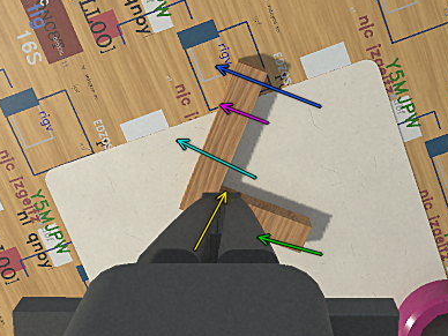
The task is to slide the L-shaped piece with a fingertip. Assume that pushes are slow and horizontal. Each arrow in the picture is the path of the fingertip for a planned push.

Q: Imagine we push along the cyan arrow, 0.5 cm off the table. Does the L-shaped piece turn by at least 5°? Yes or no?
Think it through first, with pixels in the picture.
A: The push goes from [255, 177] to [178, 140].
In the picture, it goes mostly left.
The center of mass is at [237, 170].
The push's line passes through the center of mass.
Pushing left, through the center of mass, slides it with almost no turn.
Answer: No
